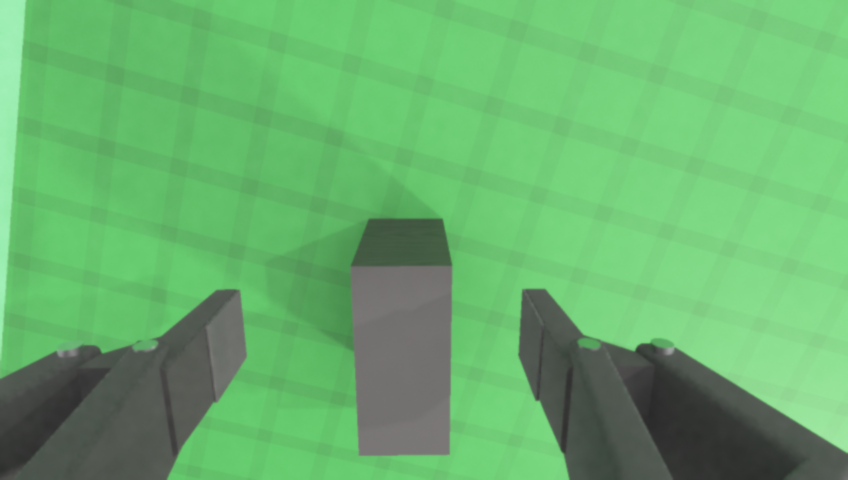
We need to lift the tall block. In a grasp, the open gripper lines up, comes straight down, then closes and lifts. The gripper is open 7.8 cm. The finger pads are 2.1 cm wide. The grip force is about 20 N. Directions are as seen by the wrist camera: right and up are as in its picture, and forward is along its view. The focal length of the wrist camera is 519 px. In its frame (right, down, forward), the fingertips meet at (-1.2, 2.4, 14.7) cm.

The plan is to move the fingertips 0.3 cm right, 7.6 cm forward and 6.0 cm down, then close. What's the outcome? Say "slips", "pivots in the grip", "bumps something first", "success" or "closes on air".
closes on air
